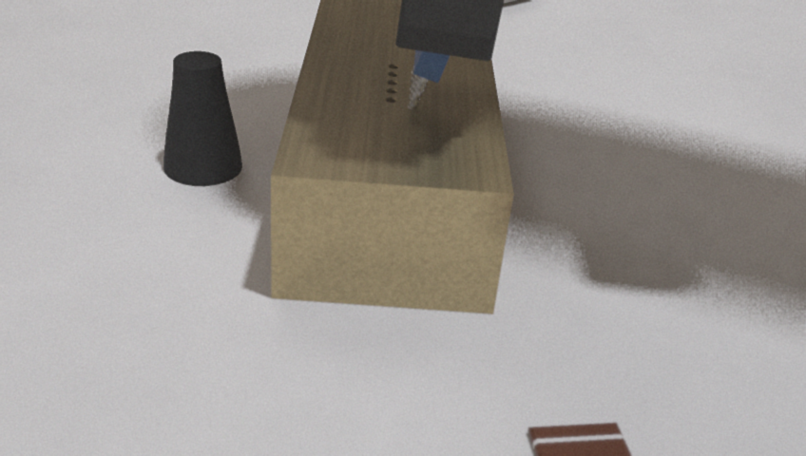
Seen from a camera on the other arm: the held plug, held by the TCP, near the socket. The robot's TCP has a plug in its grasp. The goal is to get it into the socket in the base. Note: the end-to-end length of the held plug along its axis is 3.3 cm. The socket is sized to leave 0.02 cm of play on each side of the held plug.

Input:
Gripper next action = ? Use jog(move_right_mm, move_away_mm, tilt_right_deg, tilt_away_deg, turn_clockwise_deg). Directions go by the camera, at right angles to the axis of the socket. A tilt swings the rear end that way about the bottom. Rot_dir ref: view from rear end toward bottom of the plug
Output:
jog(-5.3, 8.4, -16, -1, -2)
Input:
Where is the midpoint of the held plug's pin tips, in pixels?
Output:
(413, 90)
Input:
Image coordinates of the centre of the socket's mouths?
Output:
(392, 82)
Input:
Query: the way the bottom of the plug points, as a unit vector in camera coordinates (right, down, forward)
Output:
[-0.35, 0.78, 0.52]
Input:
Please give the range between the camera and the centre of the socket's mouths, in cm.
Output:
22.9 cm
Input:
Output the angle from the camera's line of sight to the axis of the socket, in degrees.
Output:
66 degrees
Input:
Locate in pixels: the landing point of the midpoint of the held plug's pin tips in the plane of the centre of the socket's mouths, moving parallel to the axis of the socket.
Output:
(412, 98)
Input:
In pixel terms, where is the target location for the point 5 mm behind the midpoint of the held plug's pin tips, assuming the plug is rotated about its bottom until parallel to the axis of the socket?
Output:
(415, 71)
